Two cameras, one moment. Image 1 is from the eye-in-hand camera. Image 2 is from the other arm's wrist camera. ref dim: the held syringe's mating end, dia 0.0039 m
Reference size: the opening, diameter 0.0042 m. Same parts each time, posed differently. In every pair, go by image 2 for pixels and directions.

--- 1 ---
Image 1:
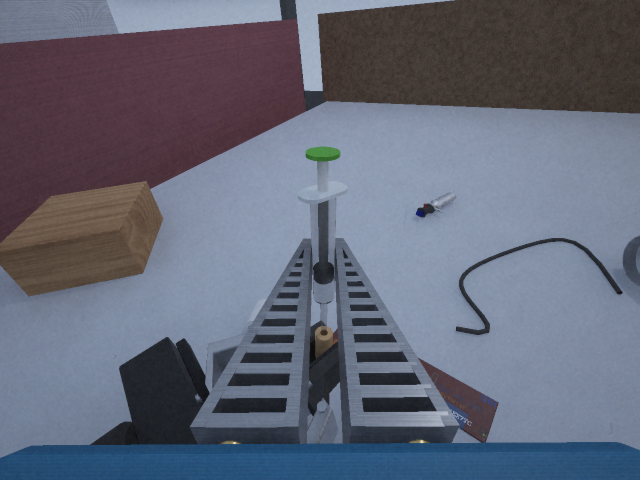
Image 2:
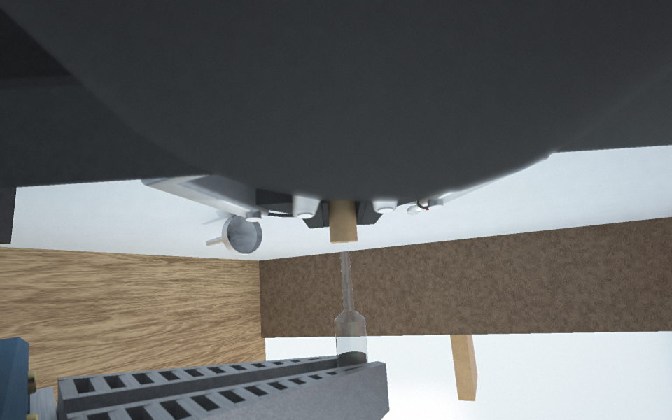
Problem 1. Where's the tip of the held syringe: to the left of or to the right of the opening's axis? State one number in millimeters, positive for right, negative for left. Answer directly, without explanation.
0

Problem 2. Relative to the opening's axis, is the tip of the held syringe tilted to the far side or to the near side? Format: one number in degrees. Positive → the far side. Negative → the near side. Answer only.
0
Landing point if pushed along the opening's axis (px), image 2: (344, 242)
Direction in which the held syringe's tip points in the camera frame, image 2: [-0.07, -0.99, 0.11]

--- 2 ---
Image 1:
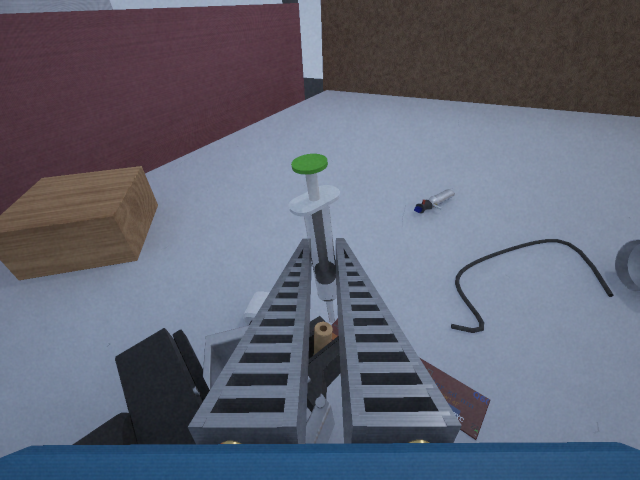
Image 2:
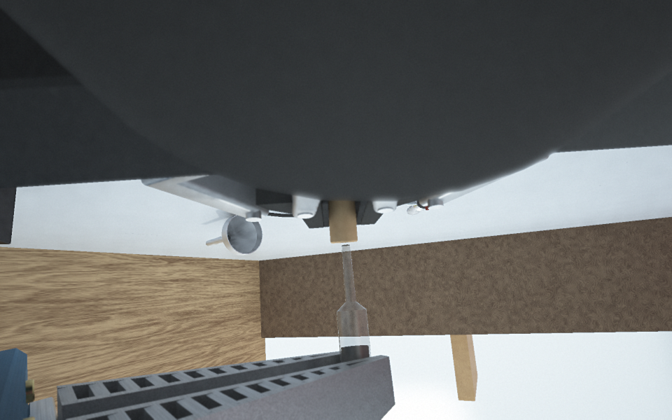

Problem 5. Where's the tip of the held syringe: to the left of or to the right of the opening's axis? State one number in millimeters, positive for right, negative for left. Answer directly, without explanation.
1

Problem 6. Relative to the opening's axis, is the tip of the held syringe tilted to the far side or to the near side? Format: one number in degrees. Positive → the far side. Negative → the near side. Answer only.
10
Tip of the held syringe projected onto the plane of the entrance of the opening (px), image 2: (345, 242)
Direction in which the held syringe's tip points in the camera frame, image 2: [-0.08, -0.96, 0.28]

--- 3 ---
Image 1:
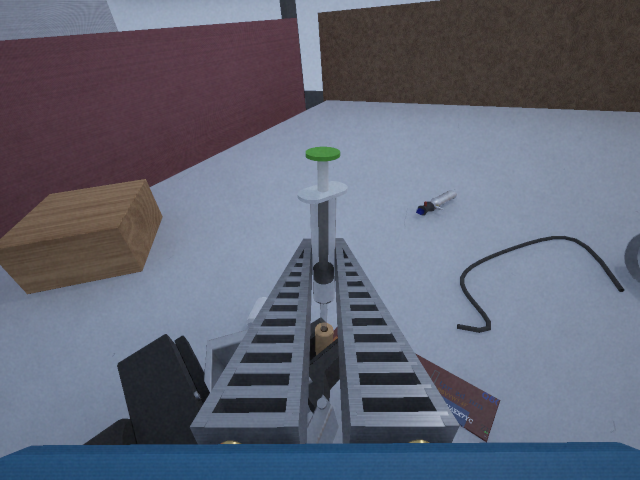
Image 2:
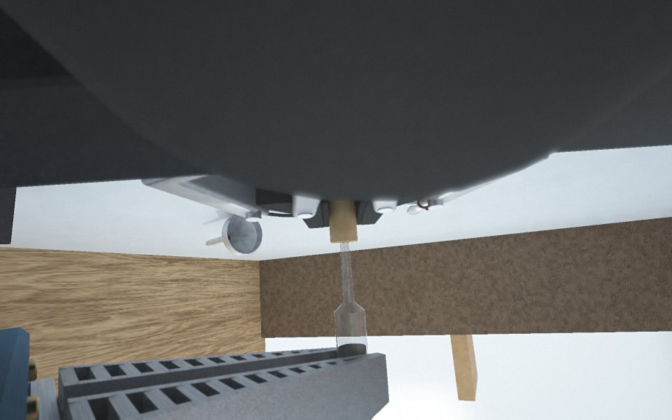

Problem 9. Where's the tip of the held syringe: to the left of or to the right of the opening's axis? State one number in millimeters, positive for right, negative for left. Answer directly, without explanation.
0

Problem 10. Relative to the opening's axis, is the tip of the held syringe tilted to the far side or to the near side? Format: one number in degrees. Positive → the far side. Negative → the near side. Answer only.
0
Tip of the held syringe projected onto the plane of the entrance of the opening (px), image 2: (344, 242)
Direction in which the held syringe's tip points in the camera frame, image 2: [-0.07, -0.99, 0.11]
